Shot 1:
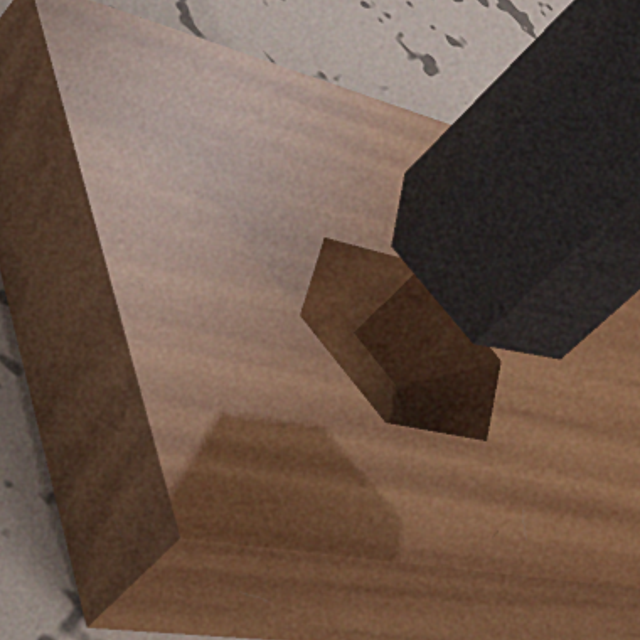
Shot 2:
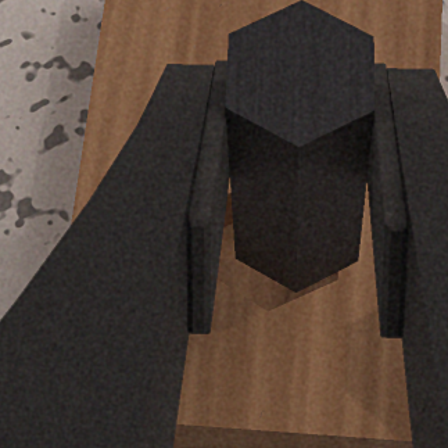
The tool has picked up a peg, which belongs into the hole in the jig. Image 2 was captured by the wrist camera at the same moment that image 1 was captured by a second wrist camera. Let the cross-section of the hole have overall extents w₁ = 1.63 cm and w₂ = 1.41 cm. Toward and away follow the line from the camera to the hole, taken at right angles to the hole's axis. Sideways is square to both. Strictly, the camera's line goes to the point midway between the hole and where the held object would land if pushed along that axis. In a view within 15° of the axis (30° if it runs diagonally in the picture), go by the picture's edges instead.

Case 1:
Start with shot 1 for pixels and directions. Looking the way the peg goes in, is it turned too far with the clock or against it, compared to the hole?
Against it

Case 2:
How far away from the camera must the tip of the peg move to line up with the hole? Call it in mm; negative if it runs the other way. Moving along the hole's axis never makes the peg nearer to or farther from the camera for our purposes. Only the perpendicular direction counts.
4.0

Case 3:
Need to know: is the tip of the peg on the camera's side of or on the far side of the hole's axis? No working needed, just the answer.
Camera's side

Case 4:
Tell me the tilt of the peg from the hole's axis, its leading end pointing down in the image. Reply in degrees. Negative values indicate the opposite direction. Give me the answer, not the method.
0

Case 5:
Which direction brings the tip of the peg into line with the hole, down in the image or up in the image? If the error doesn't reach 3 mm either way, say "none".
none
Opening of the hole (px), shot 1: (405, 339)
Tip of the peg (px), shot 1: (482, 267)
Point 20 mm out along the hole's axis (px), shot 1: (613, 142)
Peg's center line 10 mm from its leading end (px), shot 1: (593, 161)
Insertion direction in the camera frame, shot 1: [-0.69, 0.52, 0.50]
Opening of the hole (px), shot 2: (273, 239)
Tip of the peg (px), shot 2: (297, 227)
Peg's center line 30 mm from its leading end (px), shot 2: (300, 77)
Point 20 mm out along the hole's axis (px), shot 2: (272, 154)
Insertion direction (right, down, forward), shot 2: [0.00, 0.47, 0.88]
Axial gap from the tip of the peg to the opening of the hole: 10.2 mm
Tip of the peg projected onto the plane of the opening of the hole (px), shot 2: (296, 267)
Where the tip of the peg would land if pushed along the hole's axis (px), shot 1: (379, 365)
